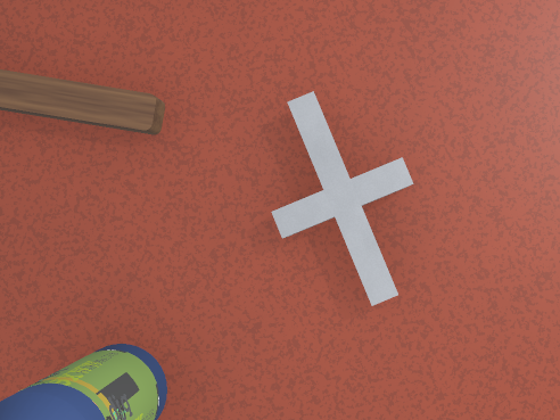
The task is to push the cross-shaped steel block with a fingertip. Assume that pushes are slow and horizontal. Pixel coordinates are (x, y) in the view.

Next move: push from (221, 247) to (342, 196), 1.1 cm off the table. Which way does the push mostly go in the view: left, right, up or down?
right

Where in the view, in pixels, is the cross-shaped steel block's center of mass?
(342, 198)

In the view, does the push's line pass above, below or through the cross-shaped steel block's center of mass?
Through it

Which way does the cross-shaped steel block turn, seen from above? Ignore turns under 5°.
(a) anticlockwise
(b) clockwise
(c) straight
c
